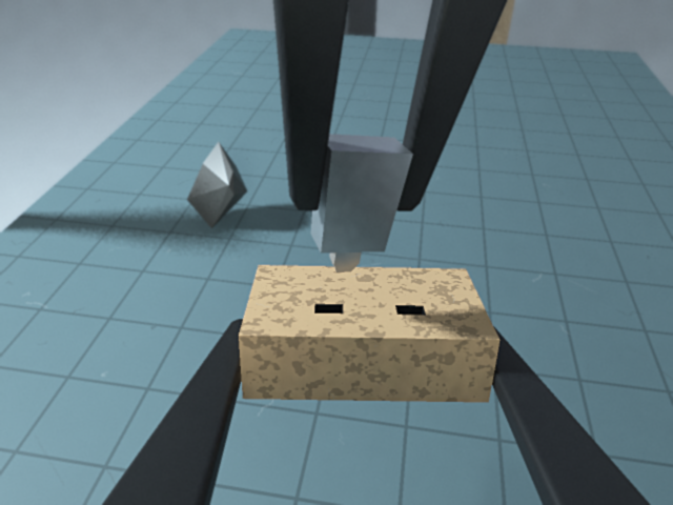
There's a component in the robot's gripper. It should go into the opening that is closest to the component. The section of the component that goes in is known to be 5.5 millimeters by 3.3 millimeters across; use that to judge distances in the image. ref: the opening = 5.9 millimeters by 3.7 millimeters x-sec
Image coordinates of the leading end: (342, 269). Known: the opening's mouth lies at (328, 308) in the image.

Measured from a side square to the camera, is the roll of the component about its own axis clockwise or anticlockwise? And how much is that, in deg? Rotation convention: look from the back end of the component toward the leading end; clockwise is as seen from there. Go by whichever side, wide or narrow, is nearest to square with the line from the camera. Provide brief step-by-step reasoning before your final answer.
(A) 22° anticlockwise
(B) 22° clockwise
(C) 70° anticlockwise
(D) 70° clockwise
Across its leading end, its midline runs from (335, 270) to (349, 269)
Square to the camera, that would run from (335, 268) to (349, 271)
So it's rolled about 22° anticlockwise
Answer: A
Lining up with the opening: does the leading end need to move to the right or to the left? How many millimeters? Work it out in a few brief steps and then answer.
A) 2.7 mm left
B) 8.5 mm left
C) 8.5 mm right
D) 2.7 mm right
Leading end at (342, 269), opening at (328, 308)
Gap along the axis ≈ 10.3 mm
Pushed straight in, it lands at (341, 312)
Its miss has a component of 12.5 px to the right
Scale that way ≈ 4.61 px/mm
Offset = 12.5 / 4.61 = 2.7 mm
Answer: A
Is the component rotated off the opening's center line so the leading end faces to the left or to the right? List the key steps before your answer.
Leading end at (342, 269)
20 mm back along its center line: (358, 180)
If it were straight, that would be at (345, 177)
The difference has a component of 13.0 px to the right
At about 5.23 px/mm, that's 13.0 / 5.23 = 2.5 mm
Its back end leans asin(2.5 / 20) = 7° that way, so its leading end points to the left
Answer: Left
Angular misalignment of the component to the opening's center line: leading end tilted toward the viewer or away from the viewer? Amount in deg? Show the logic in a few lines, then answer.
Leading end at (342, 269)
20 mm back along its center line: (358, 180)
If it were straight, that would be at (345, 177)
The difference has a component of 2.2 px toward the viewer
At about 1.58 px/mm, that's 2.2 / 1.58 = 1.4 mm
Its back end leans asin(1.4 / 20) = 4° that way, so its leading end points away from the viewer
Answer: 4° away
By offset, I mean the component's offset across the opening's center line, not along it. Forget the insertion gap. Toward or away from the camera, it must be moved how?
Away from the camera
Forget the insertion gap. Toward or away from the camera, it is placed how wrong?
Too much toward the camera
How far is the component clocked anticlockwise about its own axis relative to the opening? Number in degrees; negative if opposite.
17
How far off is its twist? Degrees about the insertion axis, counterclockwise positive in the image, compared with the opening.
+17
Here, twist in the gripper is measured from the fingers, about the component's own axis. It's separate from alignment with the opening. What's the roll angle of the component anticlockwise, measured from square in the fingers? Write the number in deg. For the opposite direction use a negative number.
0
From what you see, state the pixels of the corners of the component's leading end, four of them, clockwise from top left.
(334, 267), (348, 267), (350, 272), (336, 272)
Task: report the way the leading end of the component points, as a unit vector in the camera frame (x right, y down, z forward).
[-0.15, 0.86, 0.48]
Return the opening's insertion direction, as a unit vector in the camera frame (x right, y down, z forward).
[-0.02, 0.91, 0.42]
